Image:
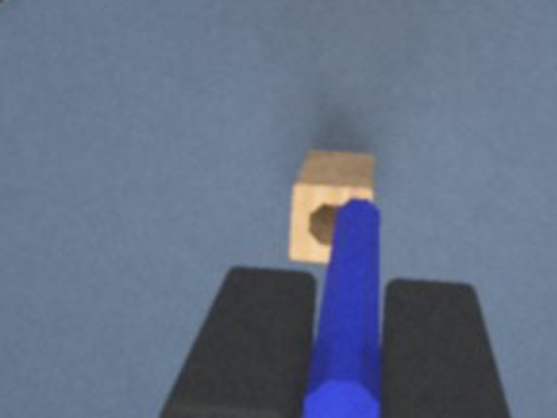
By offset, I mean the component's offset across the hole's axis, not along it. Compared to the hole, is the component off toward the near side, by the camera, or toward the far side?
Toward the near side, 5.3 mm.
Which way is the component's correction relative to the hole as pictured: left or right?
Left
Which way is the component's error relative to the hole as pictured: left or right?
Right
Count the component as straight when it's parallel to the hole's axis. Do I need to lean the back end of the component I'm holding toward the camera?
Yes.
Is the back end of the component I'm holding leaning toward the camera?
No.
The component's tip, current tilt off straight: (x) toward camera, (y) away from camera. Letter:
x
